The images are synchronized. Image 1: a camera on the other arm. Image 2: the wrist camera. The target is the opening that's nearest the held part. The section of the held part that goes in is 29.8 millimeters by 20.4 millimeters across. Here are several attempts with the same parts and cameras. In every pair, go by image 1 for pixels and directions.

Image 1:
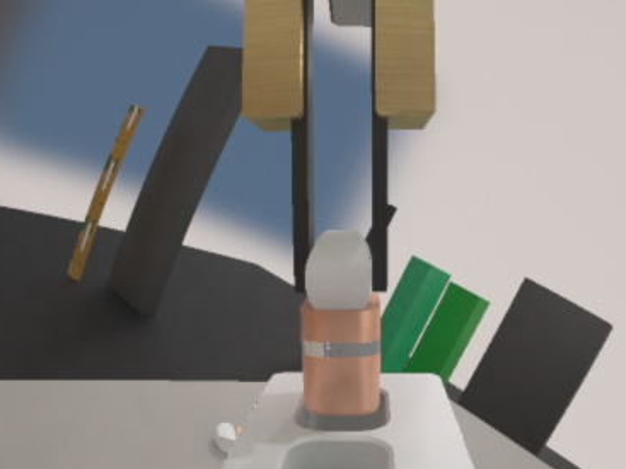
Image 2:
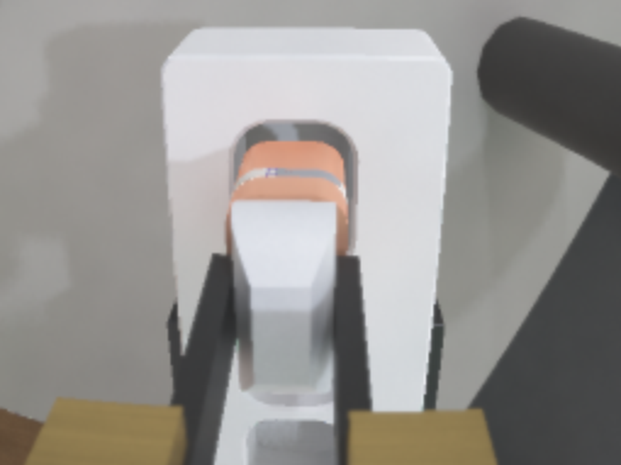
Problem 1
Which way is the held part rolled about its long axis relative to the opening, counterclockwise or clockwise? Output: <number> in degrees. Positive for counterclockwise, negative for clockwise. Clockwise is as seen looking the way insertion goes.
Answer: 0
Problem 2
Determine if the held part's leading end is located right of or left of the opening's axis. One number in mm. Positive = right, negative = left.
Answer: 0.0
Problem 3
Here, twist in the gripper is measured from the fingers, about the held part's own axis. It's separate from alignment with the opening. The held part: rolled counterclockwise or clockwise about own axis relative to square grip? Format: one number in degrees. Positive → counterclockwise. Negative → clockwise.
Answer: 0
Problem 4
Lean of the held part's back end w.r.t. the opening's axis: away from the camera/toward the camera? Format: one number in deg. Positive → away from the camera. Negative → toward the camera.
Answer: 0
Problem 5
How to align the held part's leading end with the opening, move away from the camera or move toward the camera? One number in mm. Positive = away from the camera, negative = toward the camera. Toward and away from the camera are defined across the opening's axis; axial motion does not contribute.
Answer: 0.0
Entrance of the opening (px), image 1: (343, 405)
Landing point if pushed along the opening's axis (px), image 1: (343, 405)

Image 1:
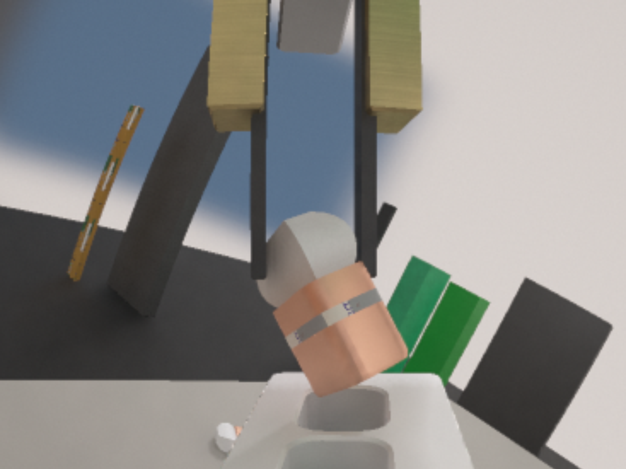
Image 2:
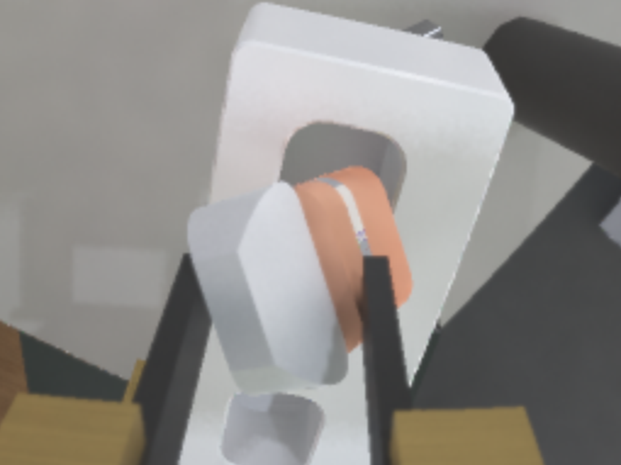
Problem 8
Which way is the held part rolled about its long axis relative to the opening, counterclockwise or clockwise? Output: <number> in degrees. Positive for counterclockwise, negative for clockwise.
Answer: 37
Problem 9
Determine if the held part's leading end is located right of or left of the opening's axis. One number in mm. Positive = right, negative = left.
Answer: 5.1
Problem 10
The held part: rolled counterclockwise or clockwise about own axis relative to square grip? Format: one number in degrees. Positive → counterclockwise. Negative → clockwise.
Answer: 20
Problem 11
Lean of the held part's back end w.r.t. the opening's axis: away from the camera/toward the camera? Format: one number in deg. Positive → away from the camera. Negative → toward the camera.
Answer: 14
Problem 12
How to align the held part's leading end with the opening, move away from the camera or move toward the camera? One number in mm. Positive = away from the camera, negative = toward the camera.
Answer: 3.2
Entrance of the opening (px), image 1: (343, 405)
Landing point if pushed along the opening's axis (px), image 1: (361, 409)
